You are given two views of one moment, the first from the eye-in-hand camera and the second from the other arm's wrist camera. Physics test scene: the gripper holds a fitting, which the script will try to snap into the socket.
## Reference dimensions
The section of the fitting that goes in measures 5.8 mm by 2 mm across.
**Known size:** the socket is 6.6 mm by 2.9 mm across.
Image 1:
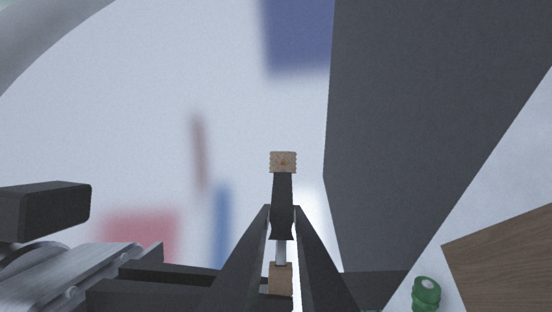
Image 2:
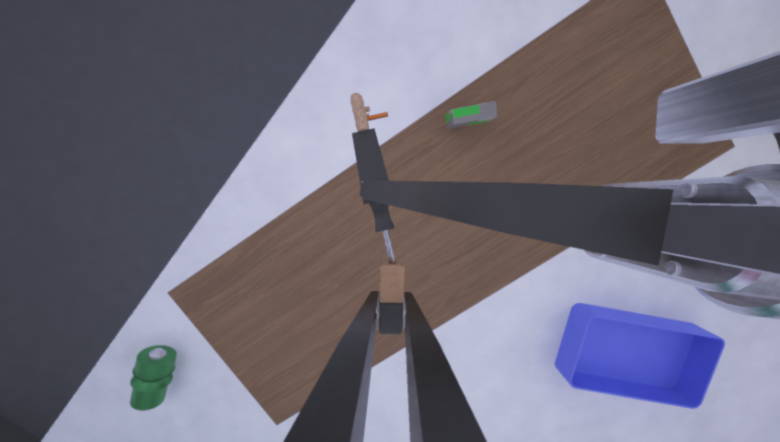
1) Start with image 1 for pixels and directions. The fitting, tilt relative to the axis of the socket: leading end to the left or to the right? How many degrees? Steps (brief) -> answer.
Leading end at (280, 264)
50 mm back along its center line: (282, 170)
If it were straight, that would be at (283, 170)
The difference has a component of 0.4 px to the left
At about 1.83 px/mm, that's 0.4 / 1.83 = 0.2 mm
Its back end leans asin(0.2 / 50) = 0° that way
Answer: 0°
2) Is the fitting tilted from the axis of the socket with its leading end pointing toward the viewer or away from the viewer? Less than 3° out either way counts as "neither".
toward
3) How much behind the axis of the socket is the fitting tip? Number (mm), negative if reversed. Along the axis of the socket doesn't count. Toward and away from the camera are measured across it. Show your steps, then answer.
Image 1: leading end at (280, 264), socket at (280, 265)
Image 2: leading end at (392, 261), socket at (392, 261)
Let g be the gap along the axis, d the offset away from image 1's camera, and s the offset to the right in image 1
s ≈ -0.1 mm
In image 1 it looks 0.4 mm out along the axis: 0.88 g + 0.48 d = 0.4
In image 2 it looks 0.0 mm across the axis (right is positive): -1.0 d - 0.02 s = 0.0
Solving: g = 0.5 mm, d = 0.0 mm
Answer: 0.0
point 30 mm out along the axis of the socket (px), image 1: (282, 209)
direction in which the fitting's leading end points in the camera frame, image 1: [-0.03, 0.98, -0.19]
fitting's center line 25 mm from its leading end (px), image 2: (378, 196)
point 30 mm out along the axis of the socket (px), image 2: (394, 182)
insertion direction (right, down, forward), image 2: [-0.03, 1.00, 0.08]
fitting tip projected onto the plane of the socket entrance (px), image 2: (392, 262)
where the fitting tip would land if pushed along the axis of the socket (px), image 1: (280, 265)
